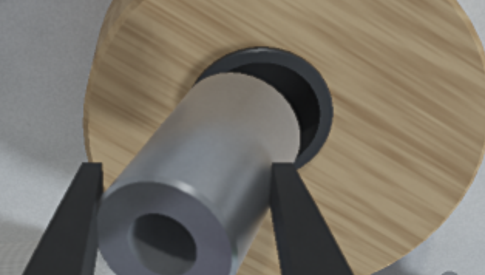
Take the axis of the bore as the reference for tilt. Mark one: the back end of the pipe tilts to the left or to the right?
left
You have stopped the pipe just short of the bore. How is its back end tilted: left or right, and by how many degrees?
Left, 20.0°
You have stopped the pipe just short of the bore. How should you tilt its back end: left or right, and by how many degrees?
Right, 20.0°
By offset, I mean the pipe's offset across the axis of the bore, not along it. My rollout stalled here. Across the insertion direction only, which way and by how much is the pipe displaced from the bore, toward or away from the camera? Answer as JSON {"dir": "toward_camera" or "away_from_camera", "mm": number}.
{"dir": "toward_camera", "mm": 3.2}
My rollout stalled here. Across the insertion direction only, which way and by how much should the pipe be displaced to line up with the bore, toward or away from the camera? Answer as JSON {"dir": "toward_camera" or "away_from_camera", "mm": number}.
{"dir": "away_from_camera", "mm": 3.2}
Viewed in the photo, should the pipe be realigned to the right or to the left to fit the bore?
Right
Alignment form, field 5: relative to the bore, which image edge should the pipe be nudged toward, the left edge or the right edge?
Right edge
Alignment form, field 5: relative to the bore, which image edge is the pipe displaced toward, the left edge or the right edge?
Left edge
